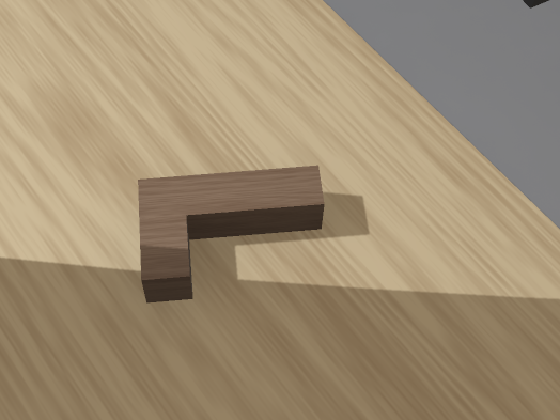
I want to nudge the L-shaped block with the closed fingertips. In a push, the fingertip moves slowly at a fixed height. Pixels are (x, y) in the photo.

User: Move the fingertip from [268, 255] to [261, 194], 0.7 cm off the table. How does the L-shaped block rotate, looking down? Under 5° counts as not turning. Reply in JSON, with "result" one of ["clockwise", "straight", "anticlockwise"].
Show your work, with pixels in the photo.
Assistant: In the photo, it goes mostly up.
The center of mass is at [214, 218]. Projected to the push's height, it's at [214, 224].
The push's line passes right of the center of mass.
Pushing up, right of the center of mass, turns it counterclockwise.
Answer: {"result": "anticlockwise"}
